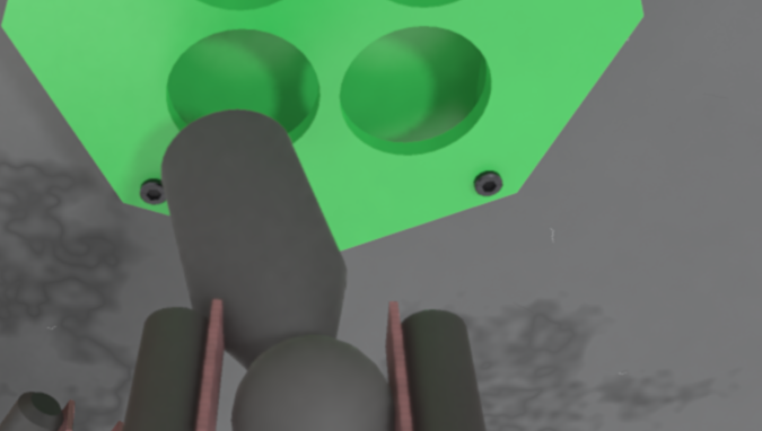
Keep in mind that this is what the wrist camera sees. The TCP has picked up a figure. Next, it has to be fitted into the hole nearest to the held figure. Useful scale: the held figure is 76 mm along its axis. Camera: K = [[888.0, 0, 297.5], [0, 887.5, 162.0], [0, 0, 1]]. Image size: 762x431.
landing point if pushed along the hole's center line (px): x=228, y=122

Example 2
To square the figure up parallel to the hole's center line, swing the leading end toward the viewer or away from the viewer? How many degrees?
away, 1°
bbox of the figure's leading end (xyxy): [162, 109, 289, 213]
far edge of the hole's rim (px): x=242, y=159
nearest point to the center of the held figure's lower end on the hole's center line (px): x=243, y=138
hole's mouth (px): x=243, y=97
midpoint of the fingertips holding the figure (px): x=305, y=322
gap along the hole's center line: 15 mm
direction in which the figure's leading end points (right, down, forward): [-0.26, -0.60, 0.76]

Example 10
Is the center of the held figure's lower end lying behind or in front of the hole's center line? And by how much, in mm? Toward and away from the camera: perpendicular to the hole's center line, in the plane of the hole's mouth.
behind, 7 mm

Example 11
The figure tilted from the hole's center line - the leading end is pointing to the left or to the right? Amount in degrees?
left, 12°

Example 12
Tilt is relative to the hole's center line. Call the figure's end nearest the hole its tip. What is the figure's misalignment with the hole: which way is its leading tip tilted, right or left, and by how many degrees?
Left, 12 degrees
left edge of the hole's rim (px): x=165, y=96
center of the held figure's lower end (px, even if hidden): x=227, y=164
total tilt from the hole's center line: 12°
